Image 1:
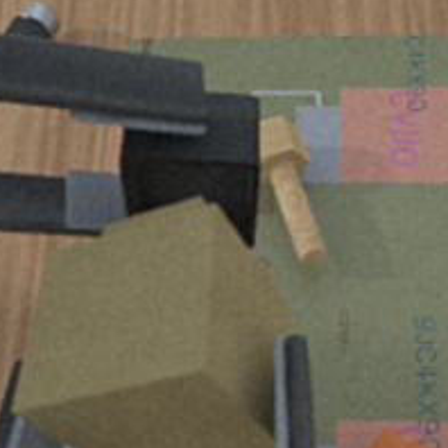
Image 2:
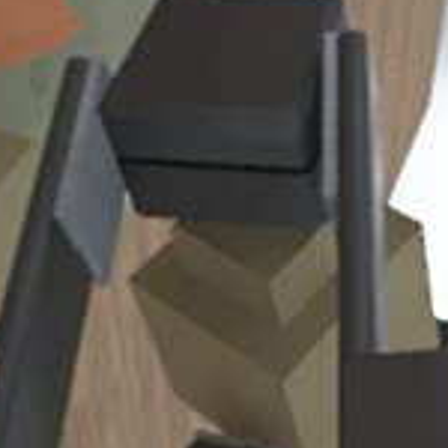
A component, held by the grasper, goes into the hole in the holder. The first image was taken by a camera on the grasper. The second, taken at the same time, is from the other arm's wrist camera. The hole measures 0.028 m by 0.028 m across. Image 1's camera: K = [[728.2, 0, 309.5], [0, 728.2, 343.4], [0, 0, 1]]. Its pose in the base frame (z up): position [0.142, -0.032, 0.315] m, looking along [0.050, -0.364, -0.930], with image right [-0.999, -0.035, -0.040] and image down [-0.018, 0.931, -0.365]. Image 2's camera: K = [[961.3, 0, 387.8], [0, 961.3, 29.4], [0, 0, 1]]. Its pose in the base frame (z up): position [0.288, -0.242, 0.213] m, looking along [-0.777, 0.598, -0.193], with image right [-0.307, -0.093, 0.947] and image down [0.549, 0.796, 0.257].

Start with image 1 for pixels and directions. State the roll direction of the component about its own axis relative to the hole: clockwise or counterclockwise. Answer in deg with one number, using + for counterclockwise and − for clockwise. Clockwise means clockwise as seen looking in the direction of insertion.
+27.5

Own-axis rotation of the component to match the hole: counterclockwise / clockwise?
Clockwise

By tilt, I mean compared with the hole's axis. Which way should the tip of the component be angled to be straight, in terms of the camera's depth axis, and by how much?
Toward the camera, 1.6°

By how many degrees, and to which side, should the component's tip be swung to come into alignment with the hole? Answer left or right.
1.8 degrees, left

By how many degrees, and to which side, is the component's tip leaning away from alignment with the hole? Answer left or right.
1.8 degrees, right

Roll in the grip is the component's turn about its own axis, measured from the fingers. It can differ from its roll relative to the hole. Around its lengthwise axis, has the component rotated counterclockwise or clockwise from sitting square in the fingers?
Counterclockwise

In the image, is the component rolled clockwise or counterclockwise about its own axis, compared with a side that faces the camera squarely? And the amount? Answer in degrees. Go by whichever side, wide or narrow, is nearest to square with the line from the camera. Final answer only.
33.2° counterclockwise

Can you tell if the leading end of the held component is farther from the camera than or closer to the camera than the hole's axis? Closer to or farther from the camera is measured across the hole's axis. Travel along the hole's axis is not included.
Closer

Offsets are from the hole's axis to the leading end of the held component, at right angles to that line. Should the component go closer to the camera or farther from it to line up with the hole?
Farther

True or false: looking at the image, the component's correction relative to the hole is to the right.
True
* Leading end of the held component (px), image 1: (180,243)
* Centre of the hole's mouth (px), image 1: (191,207)
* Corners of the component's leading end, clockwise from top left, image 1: (107,224), (200,196), (247,260), (162,283)
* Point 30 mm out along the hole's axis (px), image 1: (186,311)
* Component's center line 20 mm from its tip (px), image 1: (172,314)
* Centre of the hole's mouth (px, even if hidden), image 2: (251,150)
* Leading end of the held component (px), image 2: (265,207)
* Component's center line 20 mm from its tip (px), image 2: (285,280)
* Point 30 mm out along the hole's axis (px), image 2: (278,261)
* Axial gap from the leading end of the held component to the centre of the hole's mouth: 1.2 cm
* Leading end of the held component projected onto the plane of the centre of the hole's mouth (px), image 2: (254,160)
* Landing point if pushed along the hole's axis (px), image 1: (182,203)
